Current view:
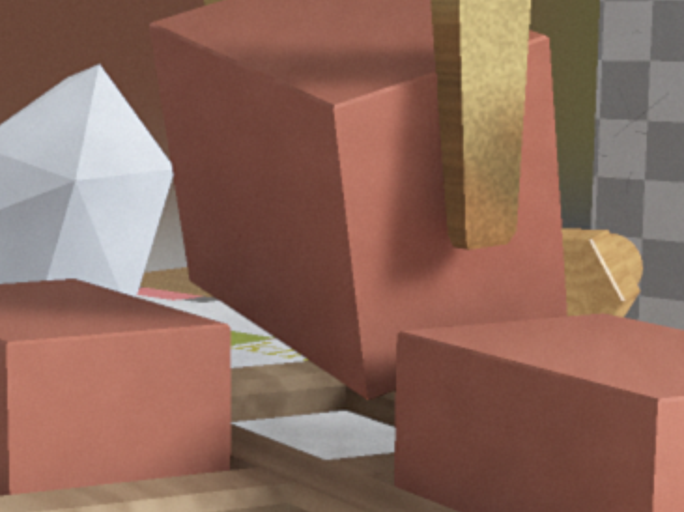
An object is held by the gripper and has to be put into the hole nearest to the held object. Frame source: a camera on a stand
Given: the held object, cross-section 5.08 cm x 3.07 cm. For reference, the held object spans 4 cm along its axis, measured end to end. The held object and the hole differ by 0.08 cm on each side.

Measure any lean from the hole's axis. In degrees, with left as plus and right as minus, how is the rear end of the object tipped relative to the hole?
+7°
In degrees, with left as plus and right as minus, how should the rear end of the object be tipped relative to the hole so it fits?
-7°
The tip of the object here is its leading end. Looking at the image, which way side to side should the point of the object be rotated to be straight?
Left
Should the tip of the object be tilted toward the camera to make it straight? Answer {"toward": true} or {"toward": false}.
{"toward": true}
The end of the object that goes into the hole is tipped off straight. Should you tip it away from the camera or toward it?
toward
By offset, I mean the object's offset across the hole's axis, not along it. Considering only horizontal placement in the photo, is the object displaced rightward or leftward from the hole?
It's displaced rightward.
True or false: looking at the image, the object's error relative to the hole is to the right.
True
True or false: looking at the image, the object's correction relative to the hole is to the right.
False
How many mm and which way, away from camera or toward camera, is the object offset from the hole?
7 mm toward the camera.
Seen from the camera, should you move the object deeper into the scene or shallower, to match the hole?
Deeper
